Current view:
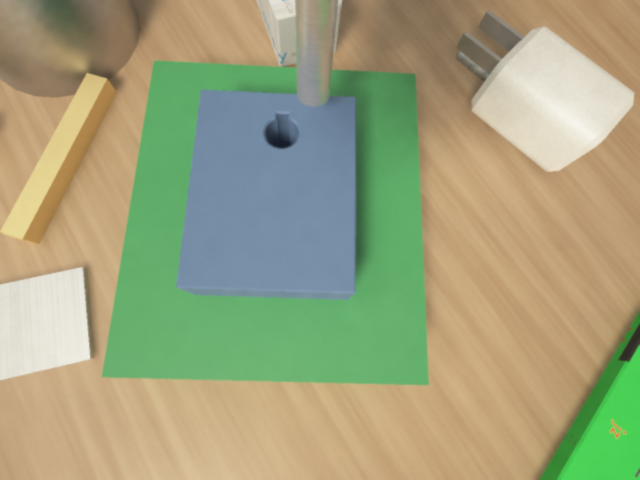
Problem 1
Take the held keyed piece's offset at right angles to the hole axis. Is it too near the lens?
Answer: No
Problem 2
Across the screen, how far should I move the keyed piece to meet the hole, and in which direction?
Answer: 8 mm to the left
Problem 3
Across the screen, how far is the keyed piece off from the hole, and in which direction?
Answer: 8 mm to the right
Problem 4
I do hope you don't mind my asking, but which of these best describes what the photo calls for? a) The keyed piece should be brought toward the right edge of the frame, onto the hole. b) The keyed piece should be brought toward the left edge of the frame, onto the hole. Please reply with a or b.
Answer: b
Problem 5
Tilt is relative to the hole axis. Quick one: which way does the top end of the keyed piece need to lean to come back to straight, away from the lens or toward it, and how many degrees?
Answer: Toward the lens, 8°
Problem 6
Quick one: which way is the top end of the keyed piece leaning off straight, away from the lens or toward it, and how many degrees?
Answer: Away from the lens, 8°
